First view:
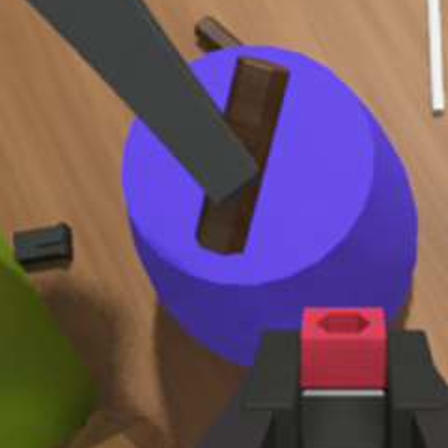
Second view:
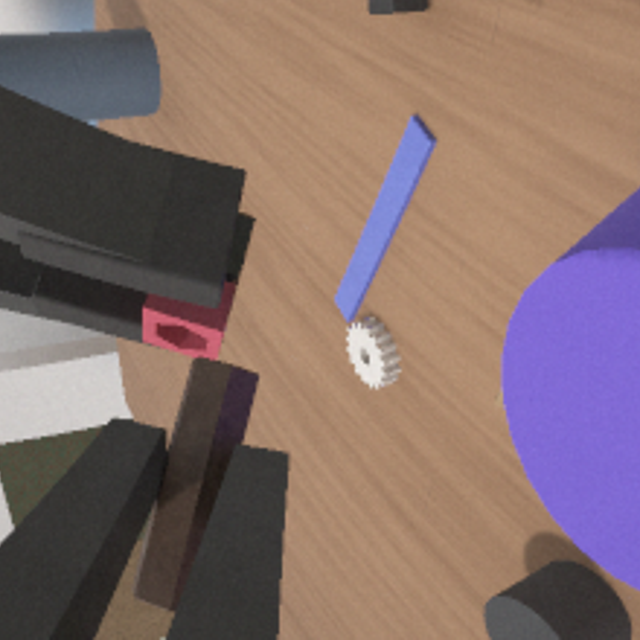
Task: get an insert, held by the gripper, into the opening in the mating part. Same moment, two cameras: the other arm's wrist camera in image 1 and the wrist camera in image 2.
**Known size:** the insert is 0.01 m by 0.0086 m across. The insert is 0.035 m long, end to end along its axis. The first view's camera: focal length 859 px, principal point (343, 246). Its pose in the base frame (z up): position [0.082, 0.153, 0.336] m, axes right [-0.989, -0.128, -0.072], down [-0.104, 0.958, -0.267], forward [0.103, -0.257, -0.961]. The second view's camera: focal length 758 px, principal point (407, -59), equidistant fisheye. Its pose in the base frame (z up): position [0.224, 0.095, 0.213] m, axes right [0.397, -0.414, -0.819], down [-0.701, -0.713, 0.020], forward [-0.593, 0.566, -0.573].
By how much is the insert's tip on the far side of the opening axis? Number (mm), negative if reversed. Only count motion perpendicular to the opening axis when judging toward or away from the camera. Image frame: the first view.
10

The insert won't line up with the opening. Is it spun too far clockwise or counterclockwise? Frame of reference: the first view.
It's spun 9° too far clockwise.

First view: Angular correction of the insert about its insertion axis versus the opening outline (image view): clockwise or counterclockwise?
counterclockwise
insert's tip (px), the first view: (218, 245)
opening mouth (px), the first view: (343, 323)
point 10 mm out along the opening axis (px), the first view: (343, 271)
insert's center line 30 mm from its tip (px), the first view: (257, 91)
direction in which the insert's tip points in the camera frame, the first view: [-0.27, 0.91, 0.32]
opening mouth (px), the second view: (180, 337)
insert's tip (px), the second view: (226, 365)
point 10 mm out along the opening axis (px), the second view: (165, 388)
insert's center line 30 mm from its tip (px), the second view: (173, 569)
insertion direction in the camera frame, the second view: [0.10, -0.55, 0.83]
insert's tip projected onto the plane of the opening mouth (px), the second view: (245, 293)
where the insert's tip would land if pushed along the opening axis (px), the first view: (221, 304)
